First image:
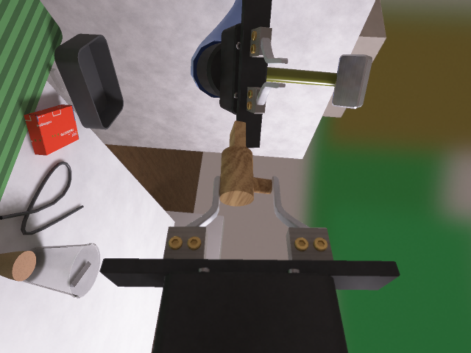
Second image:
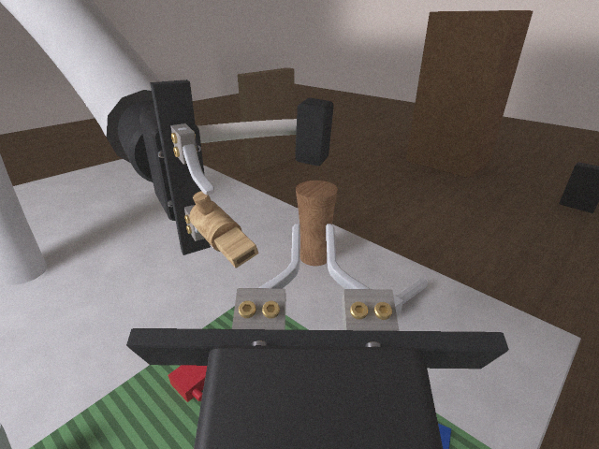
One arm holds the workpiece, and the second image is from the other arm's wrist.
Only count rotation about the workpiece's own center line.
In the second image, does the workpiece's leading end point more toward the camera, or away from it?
toward

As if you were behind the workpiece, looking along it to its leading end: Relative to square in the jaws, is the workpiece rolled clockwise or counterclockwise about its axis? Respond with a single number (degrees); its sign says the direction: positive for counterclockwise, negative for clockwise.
-14

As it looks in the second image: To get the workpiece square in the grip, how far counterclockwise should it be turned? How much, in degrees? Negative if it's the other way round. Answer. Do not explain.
-14

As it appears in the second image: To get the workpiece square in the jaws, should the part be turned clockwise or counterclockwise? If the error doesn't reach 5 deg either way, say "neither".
clockwise
